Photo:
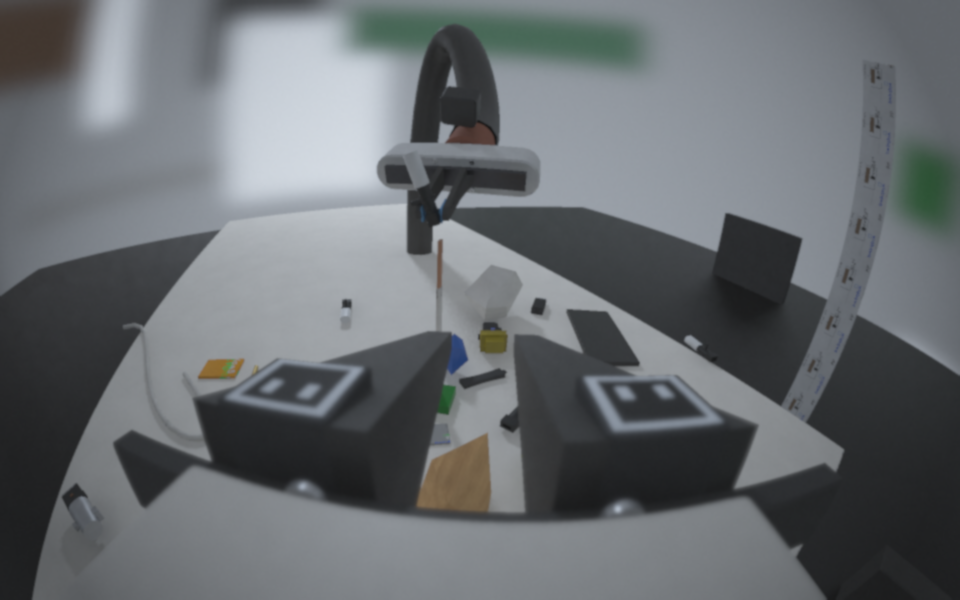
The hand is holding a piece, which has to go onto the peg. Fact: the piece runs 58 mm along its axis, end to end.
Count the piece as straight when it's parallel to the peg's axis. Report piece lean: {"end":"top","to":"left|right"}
{"end":"top","to":"left"}
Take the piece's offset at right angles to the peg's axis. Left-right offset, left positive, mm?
3.2 mm
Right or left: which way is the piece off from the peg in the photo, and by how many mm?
Left, 3.2 mm
